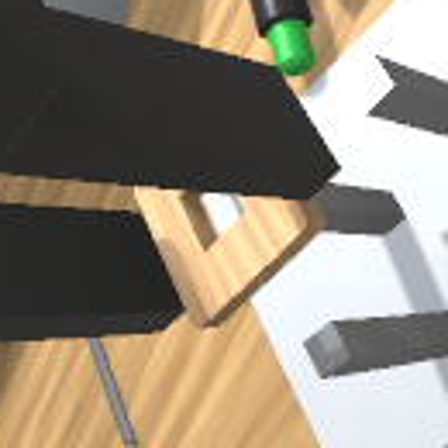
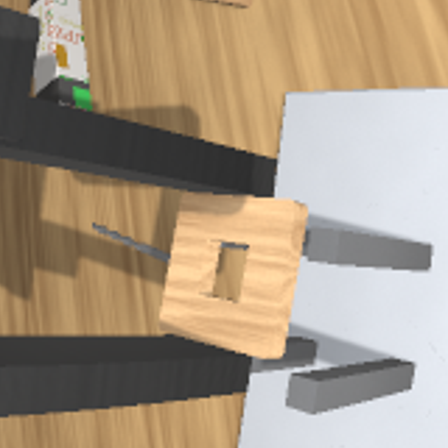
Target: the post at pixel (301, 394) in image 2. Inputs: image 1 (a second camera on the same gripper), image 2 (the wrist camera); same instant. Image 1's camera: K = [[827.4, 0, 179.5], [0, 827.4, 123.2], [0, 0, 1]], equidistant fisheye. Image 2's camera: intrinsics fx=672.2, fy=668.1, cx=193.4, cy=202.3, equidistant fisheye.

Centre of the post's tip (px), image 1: (369, 83)
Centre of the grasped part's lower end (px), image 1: (231, 205)
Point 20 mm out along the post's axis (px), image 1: (301, 62)
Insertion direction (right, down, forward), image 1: [0.72, 0.14, 0.68]
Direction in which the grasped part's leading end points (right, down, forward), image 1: [0.76, 0.09, 0.64]
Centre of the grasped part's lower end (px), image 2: (236, 272)
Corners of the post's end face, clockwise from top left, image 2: (290, 373), (318, 381), (312, 414), (284, 406)
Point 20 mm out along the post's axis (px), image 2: (246, 403)
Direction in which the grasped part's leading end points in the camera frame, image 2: [0.68, 0.19, 0.71]
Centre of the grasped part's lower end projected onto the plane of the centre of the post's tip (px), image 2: (286, 275)
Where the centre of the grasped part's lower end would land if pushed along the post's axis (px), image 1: (295, 211)

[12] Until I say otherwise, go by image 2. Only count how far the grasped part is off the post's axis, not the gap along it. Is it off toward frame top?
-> Yes

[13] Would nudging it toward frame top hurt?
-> Yes

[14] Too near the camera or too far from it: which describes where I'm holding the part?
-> Too far from it.

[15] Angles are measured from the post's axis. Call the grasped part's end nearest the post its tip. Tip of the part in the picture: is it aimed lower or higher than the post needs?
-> lower

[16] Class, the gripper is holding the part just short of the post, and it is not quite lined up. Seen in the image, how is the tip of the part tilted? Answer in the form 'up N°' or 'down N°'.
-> down 4°

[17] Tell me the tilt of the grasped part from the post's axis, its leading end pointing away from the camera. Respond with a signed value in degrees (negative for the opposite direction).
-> +1
